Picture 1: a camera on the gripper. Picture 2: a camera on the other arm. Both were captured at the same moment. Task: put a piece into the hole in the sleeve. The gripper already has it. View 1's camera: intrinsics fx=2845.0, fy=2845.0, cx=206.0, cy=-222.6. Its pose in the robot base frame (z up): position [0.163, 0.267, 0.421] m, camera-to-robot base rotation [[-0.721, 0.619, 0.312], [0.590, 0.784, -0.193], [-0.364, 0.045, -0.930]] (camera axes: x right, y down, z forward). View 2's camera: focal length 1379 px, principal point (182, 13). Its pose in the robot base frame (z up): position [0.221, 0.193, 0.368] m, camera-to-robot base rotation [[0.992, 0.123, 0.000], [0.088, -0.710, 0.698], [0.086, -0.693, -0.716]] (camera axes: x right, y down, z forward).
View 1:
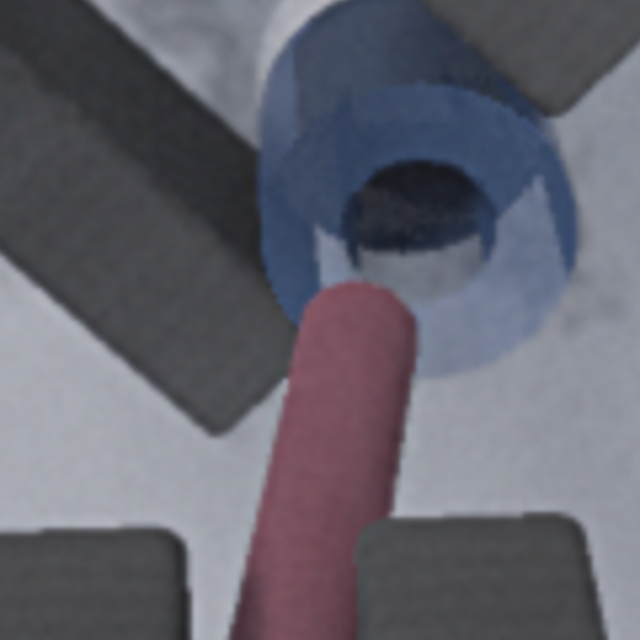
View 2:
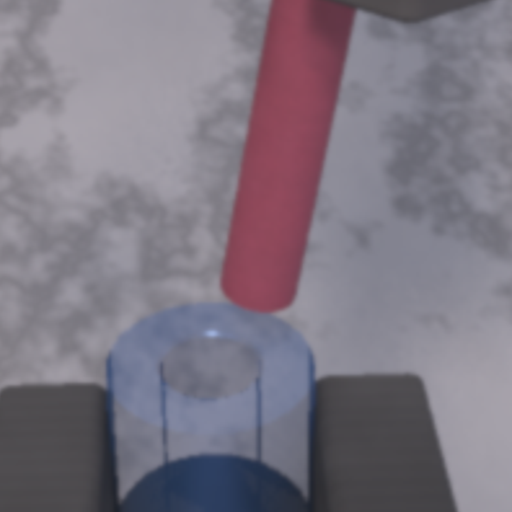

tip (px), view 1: (360, 333)
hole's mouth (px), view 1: (420, 233)
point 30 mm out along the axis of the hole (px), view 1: (454, 458)
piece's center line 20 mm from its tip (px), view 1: (323, 523)
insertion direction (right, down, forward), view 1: [0.01, -0.25, 0.97]
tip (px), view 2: (257, 288)
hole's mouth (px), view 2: (210, 363)
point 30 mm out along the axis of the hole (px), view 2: (203, 87)
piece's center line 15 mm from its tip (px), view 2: (284, 151)
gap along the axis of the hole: 1.0 cm
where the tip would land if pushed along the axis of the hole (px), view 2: (258, 371)
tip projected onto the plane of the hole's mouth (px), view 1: (354, 268)
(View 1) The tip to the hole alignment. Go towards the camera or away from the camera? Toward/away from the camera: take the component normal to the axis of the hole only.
towards
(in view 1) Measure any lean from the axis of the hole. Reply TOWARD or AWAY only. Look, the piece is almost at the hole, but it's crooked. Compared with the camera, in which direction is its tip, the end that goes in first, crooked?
TOWARD
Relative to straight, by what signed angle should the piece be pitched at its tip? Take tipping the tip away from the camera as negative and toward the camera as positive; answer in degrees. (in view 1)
-4°
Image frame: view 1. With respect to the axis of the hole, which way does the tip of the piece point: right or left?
right
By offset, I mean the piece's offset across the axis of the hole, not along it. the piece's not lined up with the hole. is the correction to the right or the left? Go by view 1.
to the right
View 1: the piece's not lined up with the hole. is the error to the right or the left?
to the left
